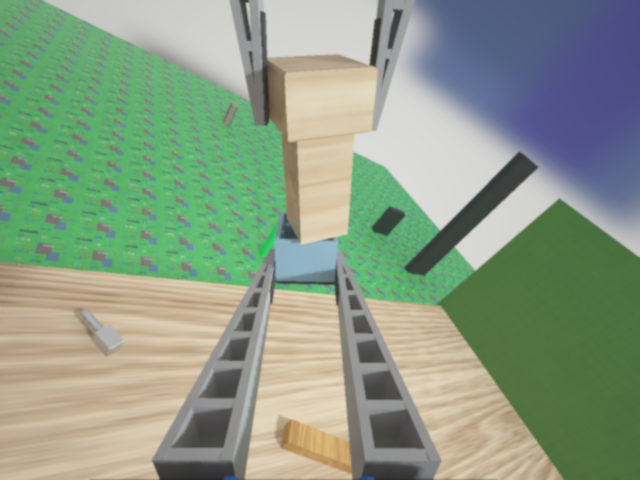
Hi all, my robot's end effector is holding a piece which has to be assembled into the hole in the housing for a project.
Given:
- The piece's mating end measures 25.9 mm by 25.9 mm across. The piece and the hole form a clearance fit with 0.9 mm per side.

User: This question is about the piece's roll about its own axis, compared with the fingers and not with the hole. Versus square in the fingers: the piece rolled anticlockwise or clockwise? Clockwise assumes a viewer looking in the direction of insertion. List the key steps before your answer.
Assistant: Across its tip, its midline runs from (293, 230) to (337, 221)
Square in the fingers, that would run from (292, 225) to (339, 225)
So it's rolled about 20° anticlockwise
Answer: anticlockwise
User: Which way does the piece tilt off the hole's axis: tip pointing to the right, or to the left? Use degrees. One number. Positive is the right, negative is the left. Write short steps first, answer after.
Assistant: Tip at (316, 225)
50 mm back along its center line: (316, 135)
If it were straight, that would be at (320, 133)
The difference has a component of 4.7 px to the left
At about 2.17 px/mm, that's 4.7 / 2.17 = 2.2 mm
Its tail end leans asin(2.2 / 50) = 3° that way, so its tip points to the right
Answer: 3
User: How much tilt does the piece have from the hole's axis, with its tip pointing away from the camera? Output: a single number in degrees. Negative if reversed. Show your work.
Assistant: If it were straight, the piece would be seen about 60° from end-on
It's seen about 55° from end-on
Its tail end leans 60 - 55 = 5° nearer to the camera, so its tip points further from the camera
Answer: 5
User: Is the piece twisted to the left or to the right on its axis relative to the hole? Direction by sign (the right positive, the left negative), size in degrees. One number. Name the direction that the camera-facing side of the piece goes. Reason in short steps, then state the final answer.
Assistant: Across its tip, its midline runs from (293, 230) to (337, 221)
Matched to the hole, that would run from (292, 225) to (339, 225)
So it's rolled about 20° to the right
Answer: 20
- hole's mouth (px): (306, 225)
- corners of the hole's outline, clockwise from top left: (284, 213), (330, 214), (332, 239), (279, 238)
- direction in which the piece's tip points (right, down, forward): [-0.01, 0.79, 0.61]
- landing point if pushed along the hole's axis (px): (316, 228)
